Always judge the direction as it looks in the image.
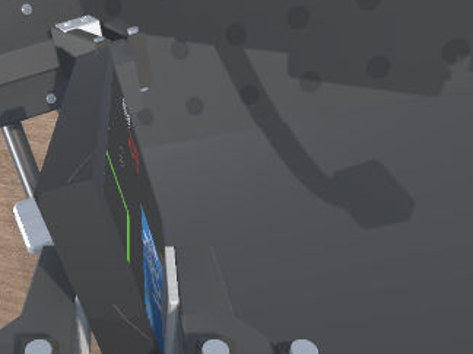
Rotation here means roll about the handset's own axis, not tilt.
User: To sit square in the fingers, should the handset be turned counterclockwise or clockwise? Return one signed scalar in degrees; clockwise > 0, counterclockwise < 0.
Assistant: 17

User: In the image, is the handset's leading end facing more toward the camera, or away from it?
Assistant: Away

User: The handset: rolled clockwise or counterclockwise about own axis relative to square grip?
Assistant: Counterclockwise
